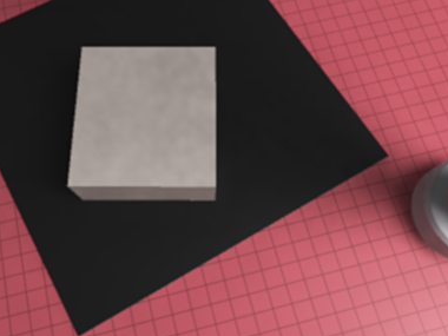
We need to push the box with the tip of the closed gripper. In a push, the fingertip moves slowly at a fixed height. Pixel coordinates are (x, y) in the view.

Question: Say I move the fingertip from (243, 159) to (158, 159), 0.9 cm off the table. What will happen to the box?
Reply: It slides, and turns clockwise by about 25° (seen from above).
